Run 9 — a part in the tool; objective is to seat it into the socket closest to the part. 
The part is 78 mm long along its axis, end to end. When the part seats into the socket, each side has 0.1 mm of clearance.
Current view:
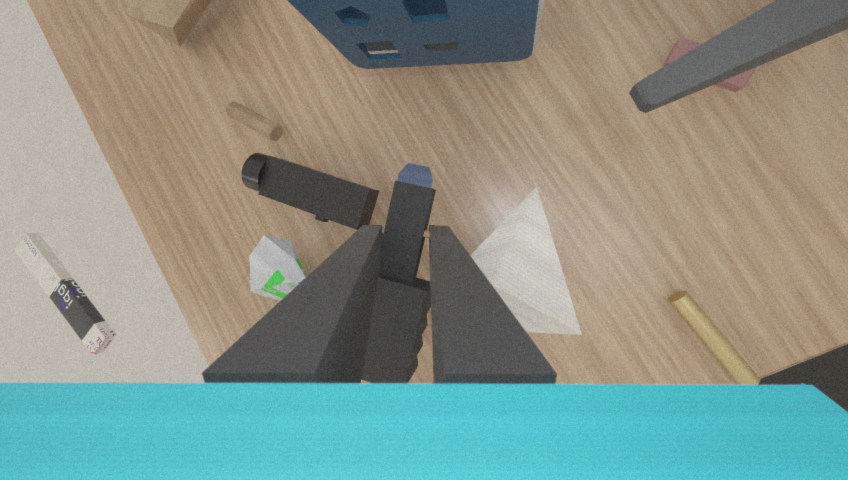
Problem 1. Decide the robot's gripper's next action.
Swing the part's back end 10° to the right, pivoting on its tip. Move the part 5 mm to the right and 1 mm nearer to the camera. Then guide it straight in.
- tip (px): [419, 165]
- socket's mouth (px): [441, 46]
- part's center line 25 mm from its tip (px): [404, 233]
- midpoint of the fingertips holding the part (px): [405, 235]
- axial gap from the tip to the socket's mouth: 41 mm
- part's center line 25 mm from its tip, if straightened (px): [416, 235]
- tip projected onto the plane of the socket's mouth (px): [426, 47]
